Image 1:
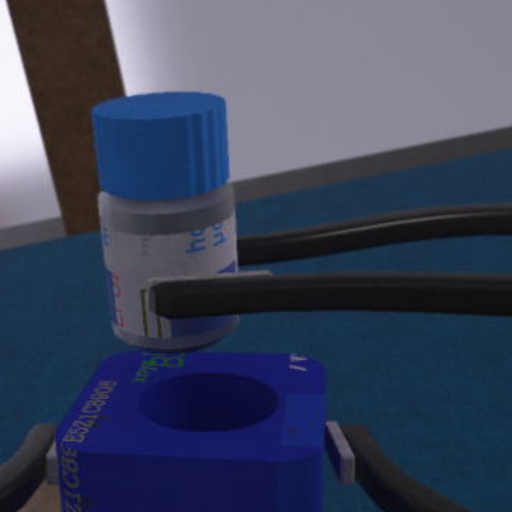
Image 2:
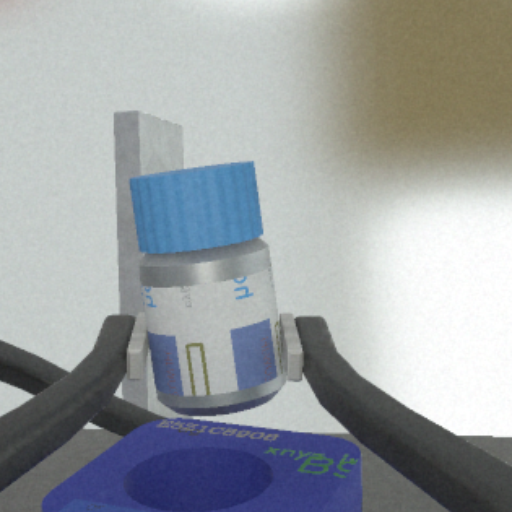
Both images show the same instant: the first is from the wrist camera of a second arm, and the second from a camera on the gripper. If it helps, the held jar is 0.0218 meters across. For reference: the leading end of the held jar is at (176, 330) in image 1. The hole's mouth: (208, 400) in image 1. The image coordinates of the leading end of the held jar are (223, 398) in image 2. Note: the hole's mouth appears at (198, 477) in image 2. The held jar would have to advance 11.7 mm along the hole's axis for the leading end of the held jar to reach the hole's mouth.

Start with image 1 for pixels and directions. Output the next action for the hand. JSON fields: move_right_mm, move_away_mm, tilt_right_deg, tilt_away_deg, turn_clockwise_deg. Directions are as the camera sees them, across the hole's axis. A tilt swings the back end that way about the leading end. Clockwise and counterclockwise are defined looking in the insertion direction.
{"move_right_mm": 5.1, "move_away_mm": -3.5, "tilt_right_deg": 2, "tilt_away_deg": 6, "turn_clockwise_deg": 0}
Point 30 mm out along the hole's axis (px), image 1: (204, 230)
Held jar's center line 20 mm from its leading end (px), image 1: (168, 220)
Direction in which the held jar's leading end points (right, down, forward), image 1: [0.06, 0.91, 0.42]
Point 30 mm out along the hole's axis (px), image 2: (189, 299)
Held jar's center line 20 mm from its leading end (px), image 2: (207, 281)
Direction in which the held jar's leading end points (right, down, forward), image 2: [0.14, 0.99, 0.07]
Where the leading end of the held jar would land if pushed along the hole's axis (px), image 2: (226, 465)
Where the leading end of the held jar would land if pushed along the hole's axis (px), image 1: (179, 392)
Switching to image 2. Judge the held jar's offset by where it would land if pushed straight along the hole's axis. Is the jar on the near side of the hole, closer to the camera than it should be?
No
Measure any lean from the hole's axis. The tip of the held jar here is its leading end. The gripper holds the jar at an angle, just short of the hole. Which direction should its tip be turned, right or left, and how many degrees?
Left, 5 degrees
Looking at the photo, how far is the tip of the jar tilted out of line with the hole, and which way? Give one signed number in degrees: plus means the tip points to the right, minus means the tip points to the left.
5°
